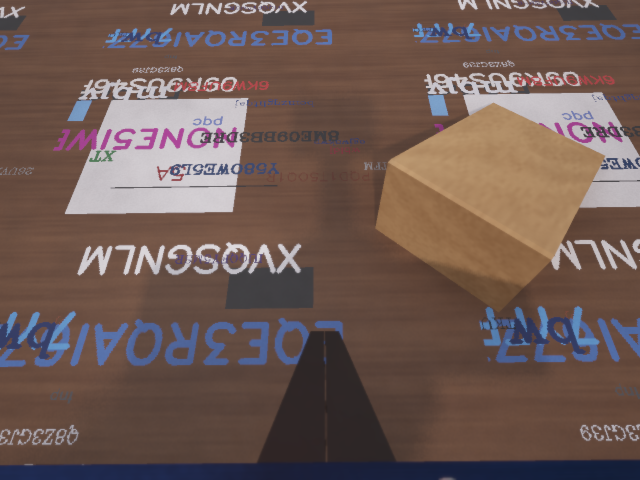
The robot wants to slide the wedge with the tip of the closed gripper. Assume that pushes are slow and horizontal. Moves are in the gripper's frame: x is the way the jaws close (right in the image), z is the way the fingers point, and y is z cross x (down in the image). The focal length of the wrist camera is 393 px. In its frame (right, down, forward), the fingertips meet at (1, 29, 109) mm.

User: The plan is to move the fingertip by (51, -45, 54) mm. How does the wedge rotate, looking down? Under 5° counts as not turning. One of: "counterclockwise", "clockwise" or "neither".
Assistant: clockwise

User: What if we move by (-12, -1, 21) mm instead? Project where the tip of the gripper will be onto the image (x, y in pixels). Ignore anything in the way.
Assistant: (287, 305)

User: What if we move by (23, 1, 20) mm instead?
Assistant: (395, 312)

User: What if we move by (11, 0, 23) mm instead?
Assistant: (358, 305)

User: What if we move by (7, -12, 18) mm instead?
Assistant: (347, 278)

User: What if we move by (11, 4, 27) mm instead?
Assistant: (355, 309)
